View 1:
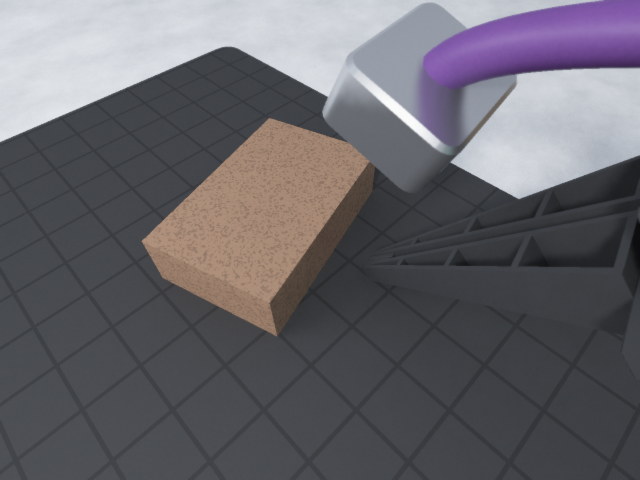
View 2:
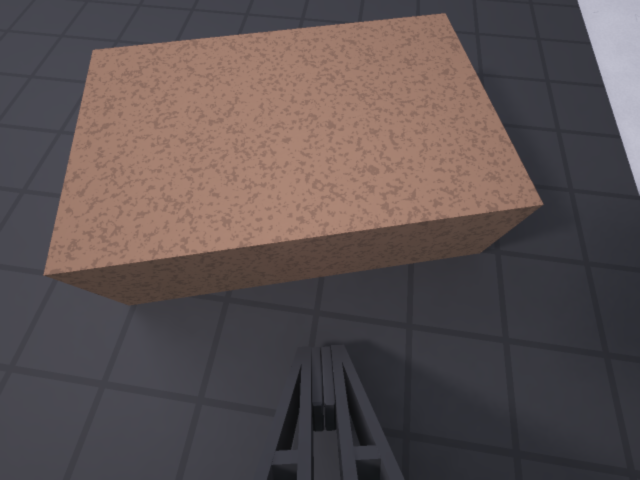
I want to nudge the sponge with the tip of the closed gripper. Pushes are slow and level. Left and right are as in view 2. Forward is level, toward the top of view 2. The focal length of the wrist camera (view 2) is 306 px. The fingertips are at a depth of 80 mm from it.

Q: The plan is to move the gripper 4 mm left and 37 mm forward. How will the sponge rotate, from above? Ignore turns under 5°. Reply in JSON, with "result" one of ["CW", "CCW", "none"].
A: {"result": "none"}
